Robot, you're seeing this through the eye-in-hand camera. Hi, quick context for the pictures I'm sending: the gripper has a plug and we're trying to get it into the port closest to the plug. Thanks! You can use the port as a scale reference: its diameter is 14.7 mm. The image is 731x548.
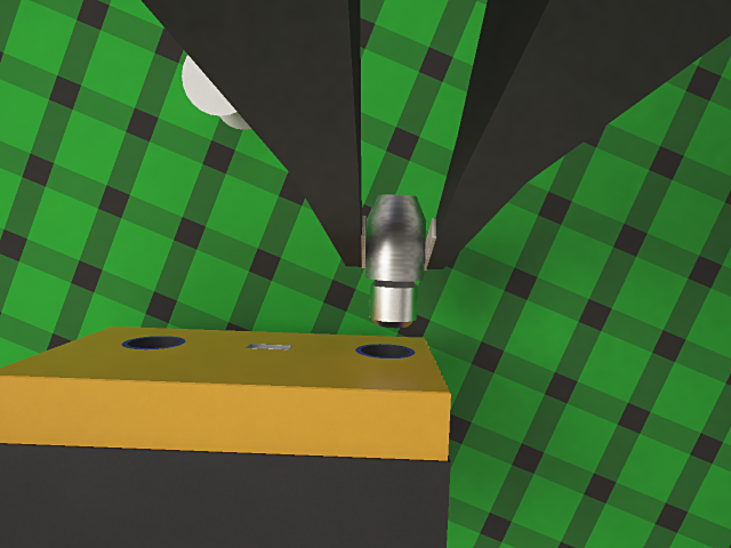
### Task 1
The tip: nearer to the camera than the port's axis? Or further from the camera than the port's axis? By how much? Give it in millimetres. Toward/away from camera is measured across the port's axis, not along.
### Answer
0.7 mm further
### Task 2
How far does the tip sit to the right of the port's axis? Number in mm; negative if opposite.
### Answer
1.9
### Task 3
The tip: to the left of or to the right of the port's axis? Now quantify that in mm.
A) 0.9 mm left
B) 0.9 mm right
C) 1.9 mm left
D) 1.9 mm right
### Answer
D
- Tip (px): (392, 324)
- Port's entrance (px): (385, 350)
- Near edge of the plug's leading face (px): (392, 327)
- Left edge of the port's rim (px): (360, 349)
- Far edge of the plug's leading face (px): (392, 321)
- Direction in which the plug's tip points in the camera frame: [-0.03, 1.00, 0.09]
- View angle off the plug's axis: 79 degrees
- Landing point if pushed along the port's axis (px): (391, 350)
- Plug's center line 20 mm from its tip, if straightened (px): (395, 258)
